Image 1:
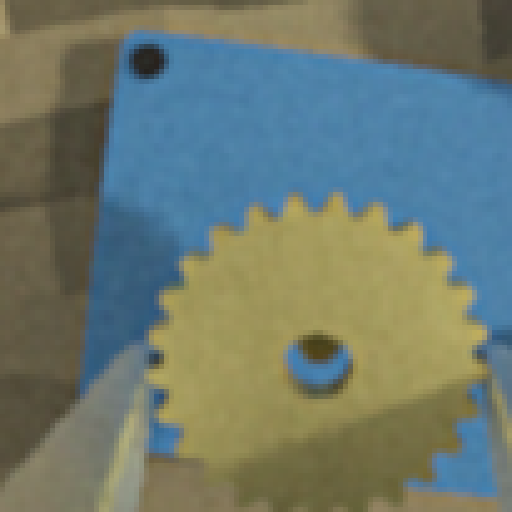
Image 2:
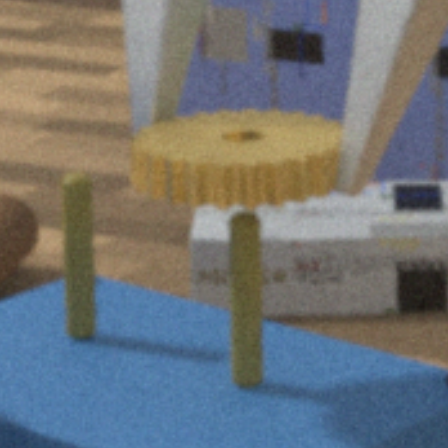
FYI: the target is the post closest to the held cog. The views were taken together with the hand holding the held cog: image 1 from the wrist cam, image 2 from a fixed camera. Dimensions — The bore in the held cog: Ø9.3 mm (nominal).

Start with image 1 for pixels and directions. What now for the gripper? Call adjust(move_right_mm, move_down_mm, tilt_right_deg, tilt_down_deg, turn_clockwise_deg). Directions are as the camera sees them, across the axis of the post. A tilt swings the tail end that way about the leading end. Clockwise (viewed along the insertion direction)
adjust(0.2, 0.4, 0, 0, 0)
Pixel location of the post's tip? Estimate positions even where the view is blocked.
(319, 344)
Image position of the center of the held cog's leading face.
(318, 352)
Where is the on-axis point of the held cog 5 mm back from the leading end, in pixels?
(318, 360)
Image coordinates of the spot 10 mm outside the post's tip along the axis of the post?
(319, 358)
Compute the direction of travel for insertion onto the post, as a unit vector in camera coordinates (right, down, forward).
[0.00, -0.14, 0.99]
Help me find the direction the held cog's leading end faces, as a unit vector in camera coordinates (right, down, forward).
[0.00, -0.14, 0.99]
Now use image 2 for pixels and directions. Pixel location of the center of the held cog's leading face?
(243, 177)
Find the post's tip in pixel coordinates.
(244, 213)
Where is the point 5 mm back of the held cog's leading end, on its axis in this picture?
(243, 154)
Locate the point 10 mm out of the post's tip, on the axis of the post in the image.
(243, 167)
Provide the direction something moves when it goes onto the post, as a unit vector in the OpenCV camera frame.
[-0.01, 0.98, 0.20]
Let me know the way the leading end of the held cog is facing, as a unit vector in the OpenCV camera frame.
[-0.01, 0.98, 0.20]
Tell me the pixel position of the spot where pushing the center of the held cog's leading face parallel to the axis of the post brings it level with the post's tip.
(244, 214)
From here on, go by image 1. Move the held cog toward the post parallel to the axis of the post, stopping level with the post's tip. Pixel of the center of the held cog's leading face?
(318, 341)
